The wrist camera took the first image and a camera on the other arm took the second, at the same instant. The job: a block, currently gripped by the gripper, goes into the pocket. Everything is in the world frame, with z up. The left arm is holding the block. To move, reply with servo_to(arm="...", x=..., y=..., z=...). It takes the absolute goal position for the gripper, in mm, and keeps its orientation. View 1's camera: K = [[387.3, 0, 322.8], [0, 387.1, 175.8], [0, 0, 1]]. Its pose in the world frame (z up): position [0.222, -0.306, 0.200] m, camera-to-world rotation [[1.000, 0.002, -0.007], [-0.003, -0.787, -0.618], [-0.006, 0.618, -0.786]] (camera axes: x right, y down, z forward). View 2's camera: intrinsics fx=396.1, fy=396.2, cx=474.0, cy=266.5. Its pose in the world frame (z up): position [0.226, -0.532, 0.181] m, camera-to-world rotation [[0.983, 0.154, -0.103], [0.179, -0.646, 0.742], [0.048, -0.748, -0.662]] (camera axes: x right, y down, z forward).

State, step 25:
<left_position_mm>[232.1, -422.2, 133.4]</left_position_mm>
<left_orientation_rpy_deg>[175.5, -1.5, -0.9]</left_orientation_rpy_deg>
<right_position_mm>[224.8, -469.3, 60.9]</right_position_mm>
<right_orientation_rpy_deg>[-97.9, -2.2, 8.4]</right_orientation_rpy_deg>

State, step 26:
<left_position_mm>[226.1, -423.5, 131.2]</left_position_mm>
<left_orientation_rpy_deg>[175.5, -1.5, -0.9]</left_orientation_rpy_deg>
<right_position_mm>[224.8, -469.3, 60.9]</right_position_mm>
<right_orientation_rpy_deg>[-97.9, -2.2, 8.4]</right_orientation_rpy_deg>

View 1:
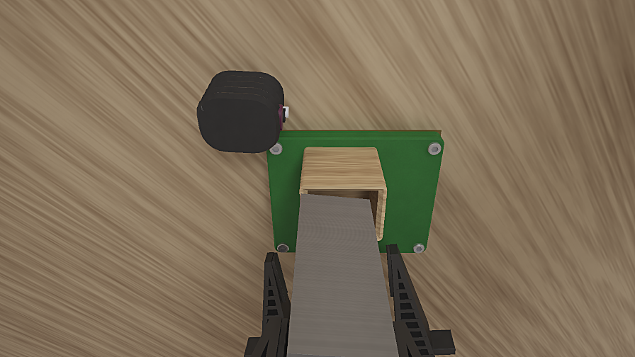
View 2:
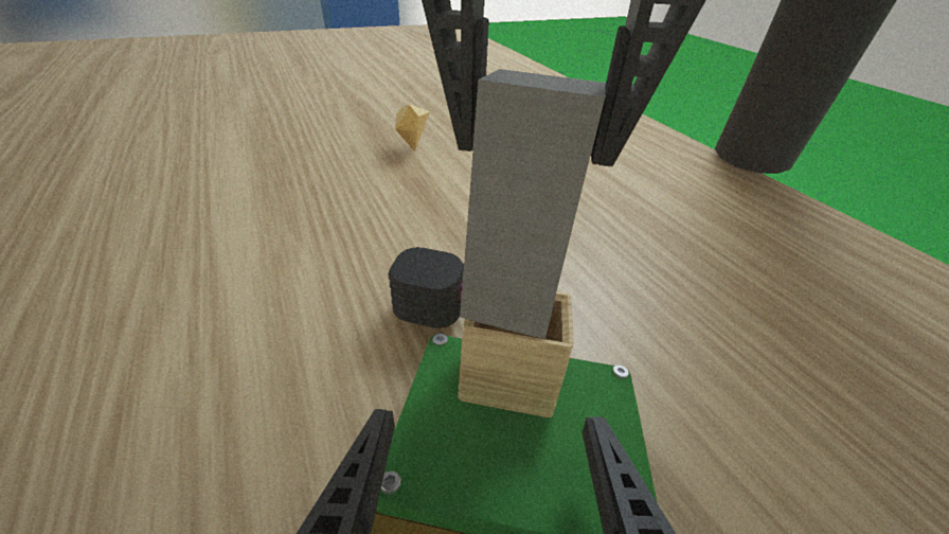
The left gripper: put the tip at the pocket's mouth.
servo_to(arm="left", x=230.7, y=-422.5, z=130.7)

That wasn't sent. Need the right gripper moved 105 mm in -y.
servo_to(arm="right", x=224.8, y=-574.3, z=60.9)
